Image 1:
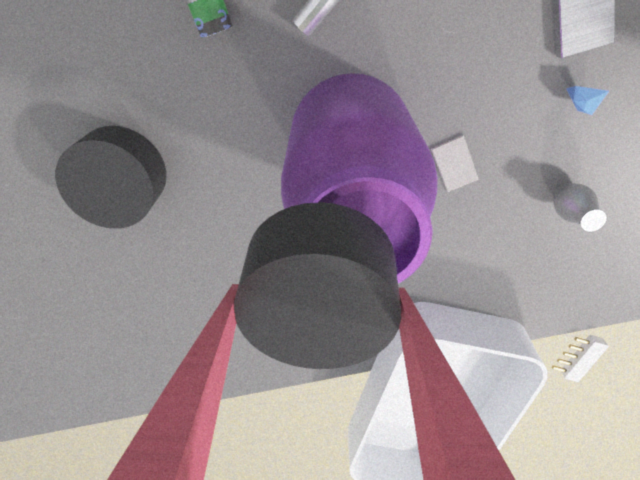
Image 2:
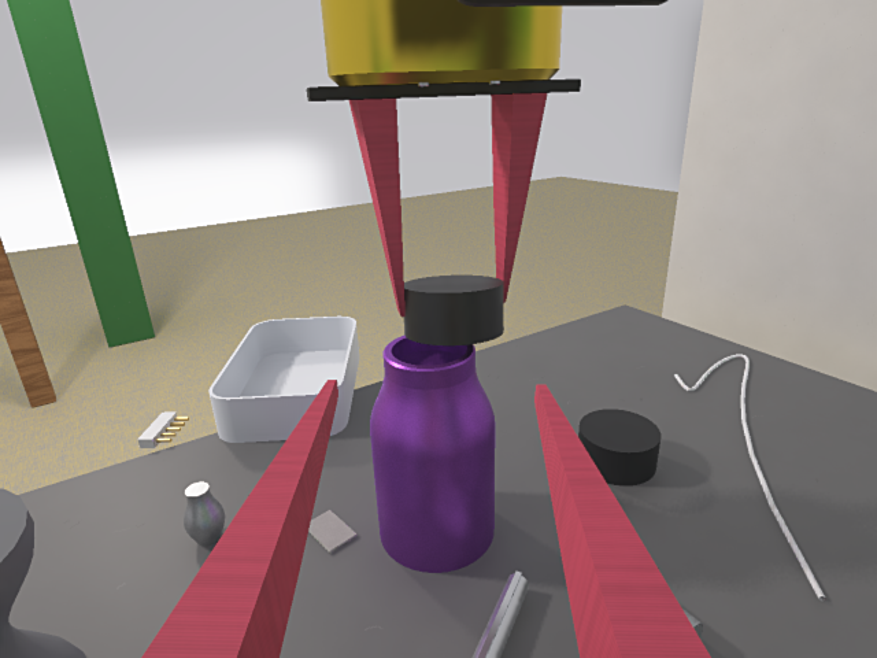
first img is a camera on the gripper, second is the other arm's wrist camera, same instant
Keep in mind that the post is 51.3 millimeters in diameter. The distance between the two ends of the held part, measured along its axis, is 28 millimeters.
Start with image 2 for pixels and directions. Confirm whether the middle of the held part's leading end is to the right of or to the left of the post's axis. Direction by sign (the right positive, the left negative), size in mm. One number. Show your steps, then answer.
Leading end at x=454, y=331, post at x=429, y=348
Gap along the axis ≈ 4.2 mm
Pushed straight on, it lands at x=454, y=338
Its miss has a component of 25.4 px to the right
Scale that way ≈ 1.77 px/mm
Offset = 25.4 / 1.77 = 14.4 mm
Answer: 14.4
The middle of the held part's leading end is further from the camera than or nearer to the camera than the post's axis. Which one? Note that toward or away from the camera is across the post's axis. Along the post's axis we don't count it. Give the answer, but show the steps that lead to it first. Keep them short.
Image 2: leading end at x=454, y=331, post at x=429, y=348
Image 1: leading end at x=320, y=263, post at x=365, y=240
Let g be the gap along the axis, d the offset away from image 2's camera, and s the offset to the right in image 2
s ≈ 14.3 mm
In image 2 it looks 8.8 mm out along the axis: 0.91 g + 0.42 d - 0.01 s = 8.8
In image 1 it looks 6.3 mm out along the axis: 0.51 g + 0.77 d - 0.37 s = 6.3
Solving: g = 4.1 mm, d = 12.3 mm
Answer: further
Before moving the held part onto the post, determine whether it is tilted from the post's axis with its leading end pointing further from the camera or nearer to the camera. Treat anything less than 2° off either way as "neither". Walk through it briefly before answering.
If it were straight, the held part would be seen about 67° from end-on
It's seen about 75° from end-on
Its tail end leans 75 - 67 = 8° further from the camera, so its leading end points nearer to the camera
Answer: nearer
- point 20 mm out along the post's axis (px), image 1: x=369, y=269
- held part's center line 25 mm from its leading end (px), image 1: x=317, y=311
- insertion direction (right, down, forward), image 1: [0.01, -0.51, 0.86]
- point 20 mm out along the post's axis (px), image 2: x=427, y=314
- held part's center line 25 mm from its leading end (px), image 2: x=452, y=288
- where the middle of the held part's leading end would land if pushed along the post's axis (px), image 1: x=320, y=257
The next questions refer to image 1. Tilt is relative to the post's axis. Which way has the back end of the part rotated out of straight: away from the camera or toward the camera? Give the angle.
Away from the camera, 8°
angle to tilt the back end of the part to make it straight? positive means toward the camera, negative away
+8°
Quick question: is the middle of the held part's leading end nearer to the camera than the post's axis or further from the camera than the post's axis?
further
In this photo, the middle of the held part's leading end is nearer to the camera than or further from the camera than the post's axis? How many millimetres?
further, 6.6 mm
